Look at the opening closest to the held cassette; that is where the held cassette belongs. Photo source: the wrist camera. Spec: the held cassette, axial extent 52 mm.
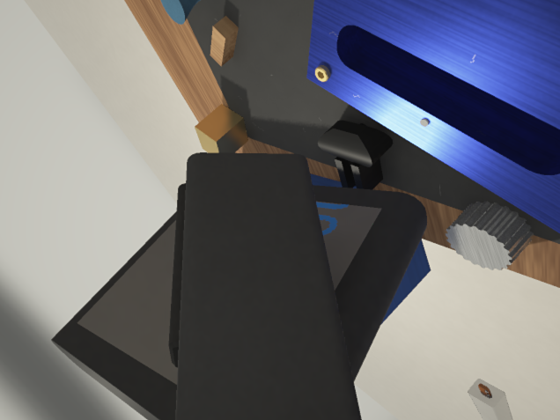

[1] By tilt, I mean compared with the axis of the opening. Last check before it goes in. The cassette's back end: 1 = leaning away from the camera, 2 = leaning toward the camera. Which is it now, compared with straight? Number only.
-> 2
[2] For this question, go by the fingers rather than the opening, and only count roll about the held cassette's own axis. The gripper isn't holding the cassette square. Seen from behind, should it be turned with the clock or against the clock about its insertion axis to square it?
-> It should be turned with the clock.
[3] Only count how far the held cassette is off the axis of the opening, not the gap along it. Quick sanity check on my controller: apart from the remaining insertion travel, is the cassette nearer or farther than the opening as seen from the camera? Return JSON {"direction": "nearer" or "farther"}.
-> {"direction": "farther"}
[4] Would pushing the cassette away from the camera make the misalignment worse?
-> Yes
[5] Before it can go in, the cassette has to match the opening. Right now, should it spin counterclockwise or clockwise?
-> clockwise
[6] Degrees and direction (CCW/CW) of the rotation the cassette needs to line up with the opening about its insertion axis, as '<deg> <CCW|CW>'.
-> 28 CW
